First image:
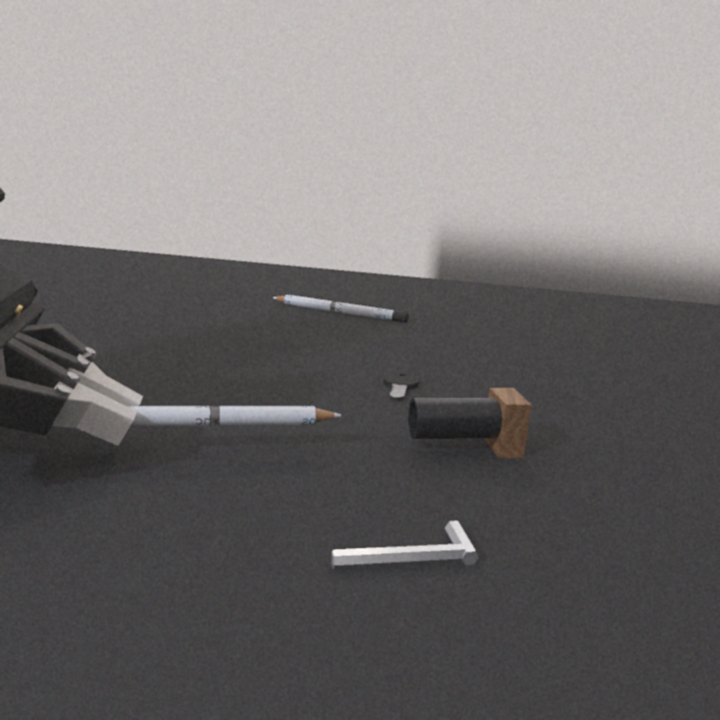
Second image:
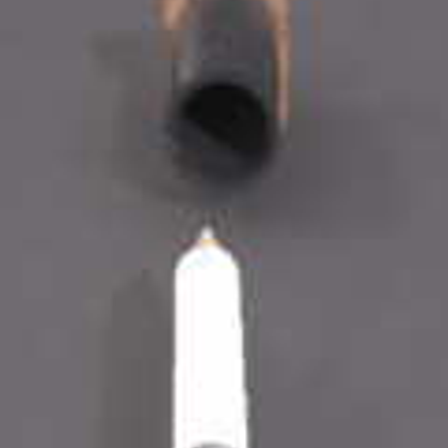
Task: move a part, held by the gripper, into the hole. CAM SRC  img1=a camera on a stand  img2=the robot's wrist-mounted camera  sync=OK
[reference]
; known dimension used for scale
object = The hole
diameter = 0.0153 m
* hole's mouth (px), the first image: (412, 418)
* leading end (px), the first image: (340, 415)
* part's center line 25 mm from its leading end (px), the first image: (284, 415)
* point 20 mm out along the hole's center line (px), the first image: (369, 418)
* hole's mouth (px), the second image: (222, 134)
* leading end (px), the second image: (206, 233)
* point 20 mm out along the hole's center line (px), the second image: (220, 195)
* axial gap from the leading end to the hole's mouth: 32.5 mm
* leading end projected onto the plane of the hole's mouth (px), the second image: (213, 127)
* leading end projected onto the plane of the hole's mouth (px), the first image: (412, 415)
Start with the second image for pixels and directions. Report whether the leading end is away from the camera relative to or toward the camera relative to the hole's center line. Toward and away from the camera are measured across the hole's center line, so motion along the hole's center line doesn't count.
toward
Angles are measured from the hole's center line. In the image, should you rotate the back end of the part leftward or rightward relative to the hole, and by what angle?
Leftward, 2°
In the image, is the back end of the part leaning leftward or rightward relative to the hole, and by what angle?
Rightward, 2°
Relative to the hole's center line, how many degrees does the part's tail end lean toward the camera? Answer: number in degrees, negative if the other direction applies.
1
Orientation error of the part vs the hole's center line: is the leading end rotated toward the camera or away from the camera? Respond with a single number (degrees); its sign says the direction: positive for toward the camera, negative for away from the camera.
-1
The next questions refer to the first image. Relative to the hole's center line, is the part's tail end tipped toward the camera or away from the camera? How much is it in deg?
toward, 3°
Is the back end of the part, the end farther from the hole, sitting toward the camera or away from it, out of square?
Toward the camera
